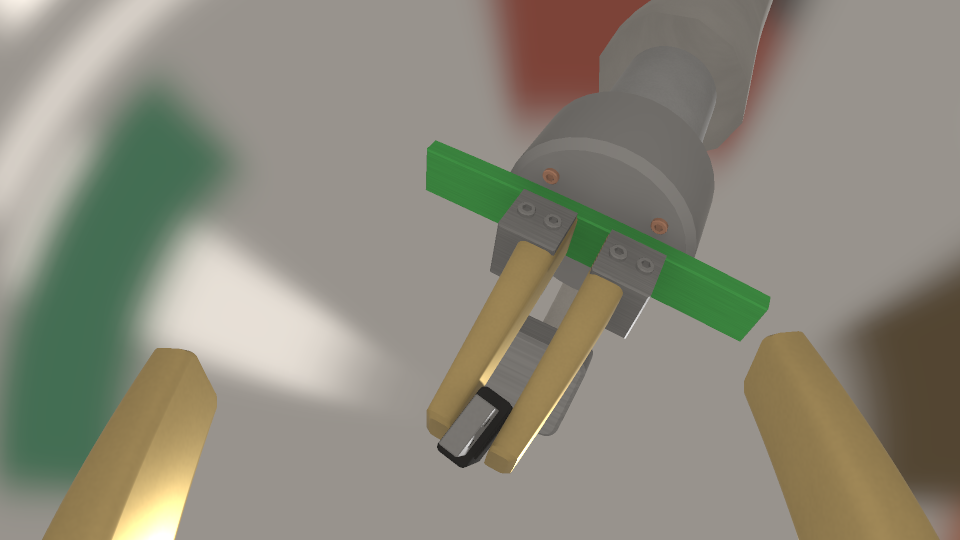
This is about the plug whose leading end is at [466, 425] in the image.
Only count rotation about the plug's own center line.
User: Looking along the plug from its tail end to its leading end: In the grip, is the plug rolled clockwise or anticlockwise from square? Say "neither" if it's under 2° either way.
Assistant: Anticlockwise
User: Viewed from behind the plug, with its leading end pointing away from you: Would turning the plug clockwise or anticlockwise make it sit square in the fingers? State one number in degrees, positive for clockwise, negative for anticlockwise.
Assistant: 8
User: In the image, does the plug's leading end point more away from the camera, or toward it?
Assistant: Toward
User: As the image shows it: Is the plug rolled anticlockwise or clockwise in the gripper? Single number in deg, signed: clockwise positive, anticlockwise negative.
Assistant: 8
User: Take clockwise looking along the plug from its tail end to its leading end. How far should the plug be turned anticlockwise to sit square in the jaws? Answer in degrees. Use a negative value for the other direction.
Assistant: -8
